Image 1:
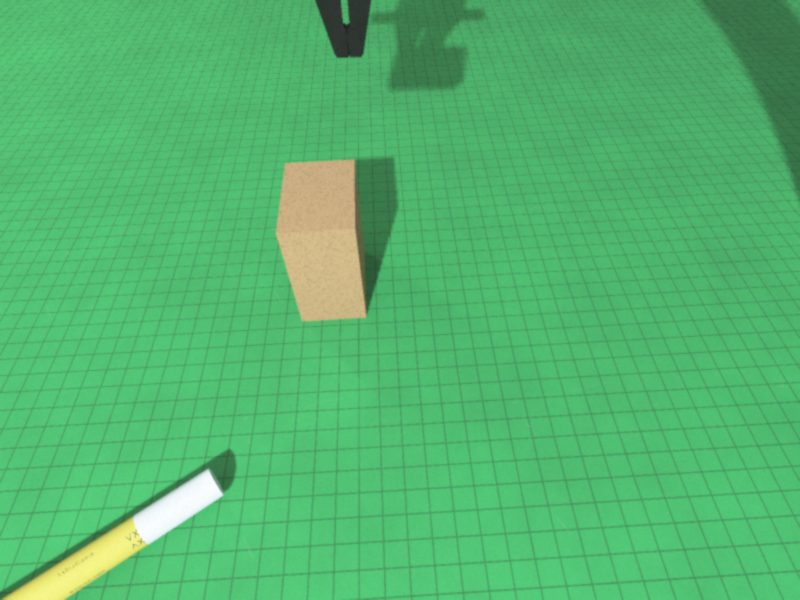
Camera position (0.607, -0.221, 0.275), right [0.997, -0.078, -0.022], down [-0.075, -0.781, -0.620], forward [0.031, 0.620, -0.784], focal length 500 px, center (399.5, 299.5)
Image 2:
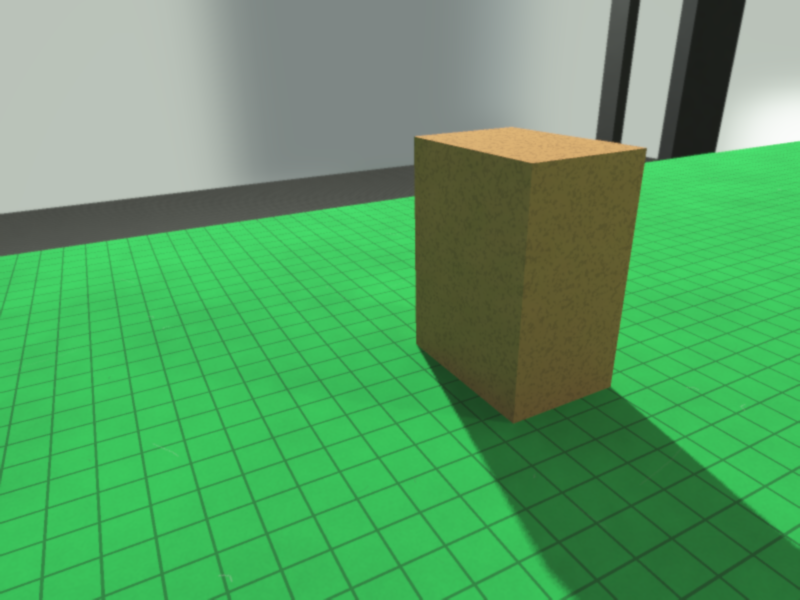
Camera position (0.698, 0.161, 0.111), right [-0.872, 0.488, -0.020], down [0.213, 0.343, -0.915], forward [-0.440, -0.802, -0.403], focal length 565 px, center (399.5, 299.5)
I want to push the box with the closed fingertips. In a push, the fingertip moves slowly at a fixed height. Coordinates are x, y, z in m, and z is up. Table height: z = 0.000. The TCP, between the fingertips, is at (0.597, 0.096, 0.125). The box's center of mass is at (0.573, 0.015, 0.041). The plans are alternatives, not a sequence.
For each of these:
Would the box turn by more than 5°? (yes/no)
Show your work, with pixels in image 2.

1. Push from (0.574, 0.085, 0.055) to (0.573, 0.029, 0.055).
Center of mass: (512, 261)
Path: (695, 294) to (541, 235)
The line of the push goes through the center of mass.
That leaves almost no lever to turn it.
Answer: no

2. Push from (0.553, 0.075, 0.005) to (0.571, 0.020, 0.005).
Center of mass: (512, 261)
Path: (679, 416) to (520, 357)
The line of the push goes through the center of mass.
That leaves almost no lever to turn it.
Answer: no
